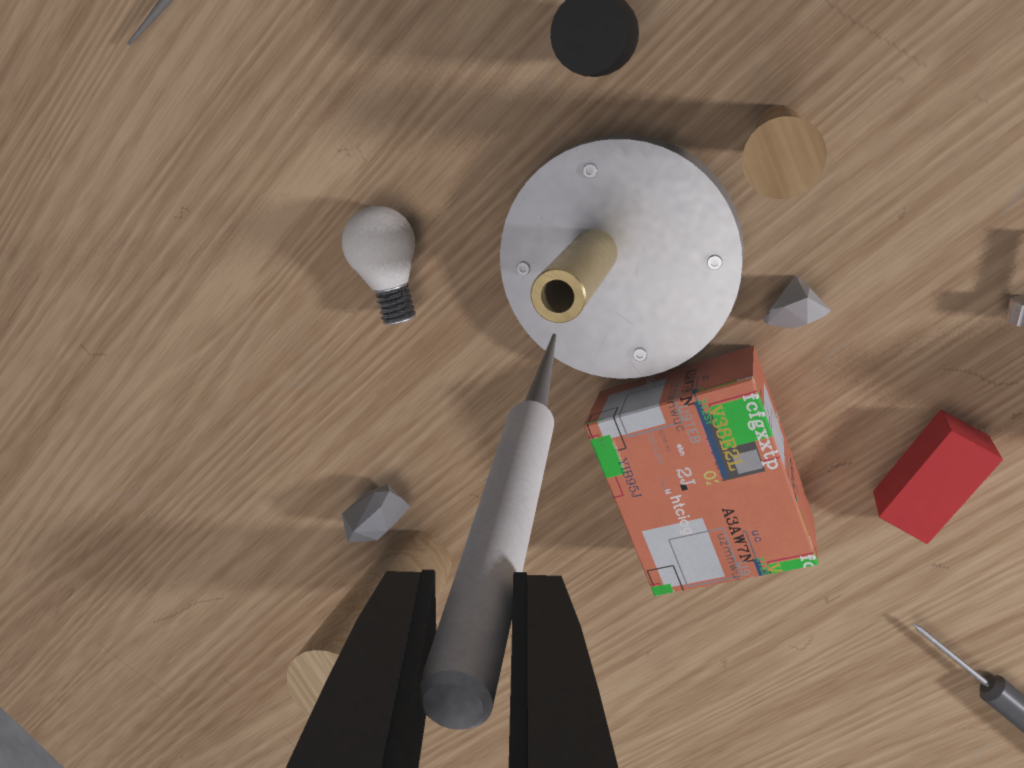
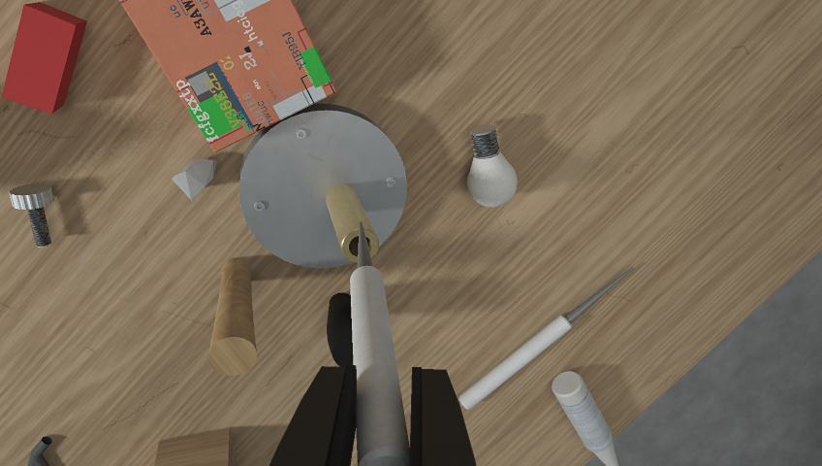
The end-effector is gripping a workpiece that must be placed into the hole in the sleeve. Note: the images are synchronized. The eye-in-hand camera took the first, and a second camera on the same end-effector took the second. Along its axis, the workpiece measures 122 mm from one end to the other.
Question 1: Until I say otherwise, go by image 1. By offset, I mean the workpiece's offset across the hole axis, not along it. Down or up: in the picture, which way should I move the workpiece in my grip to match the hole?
up
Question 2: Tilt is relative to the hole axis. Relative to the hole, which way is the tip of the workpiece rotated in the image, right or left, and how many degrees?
Left, 7.4 degrees
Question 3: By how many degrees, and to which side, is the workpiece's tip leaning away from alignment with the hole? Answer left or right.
7.4 degrees, left
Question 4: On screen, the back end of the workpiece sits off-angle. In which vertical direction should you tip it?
Up
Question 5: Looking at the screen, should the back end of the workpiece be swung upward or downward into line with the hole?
upward
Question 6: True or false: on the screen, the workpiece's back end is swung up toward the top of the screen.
False
